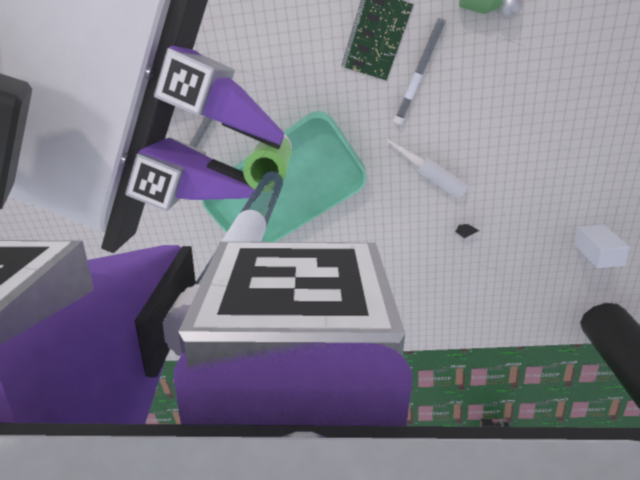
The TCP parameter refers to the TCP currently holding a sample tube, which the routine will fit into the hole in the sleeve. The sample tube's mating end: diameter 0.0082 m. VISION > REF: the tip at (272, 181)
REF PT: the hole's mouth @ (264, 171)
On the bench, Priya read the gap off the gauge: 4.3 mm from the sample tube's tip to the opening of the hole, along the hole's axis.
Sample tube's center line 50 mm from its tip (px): (251, 224)
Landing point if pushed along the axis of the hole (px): (273, 179)
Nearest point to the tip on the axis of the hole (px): (263, 174)
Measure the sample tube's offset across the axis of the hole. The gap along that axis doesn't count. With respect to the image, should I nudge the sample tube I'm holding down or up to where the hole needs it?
up
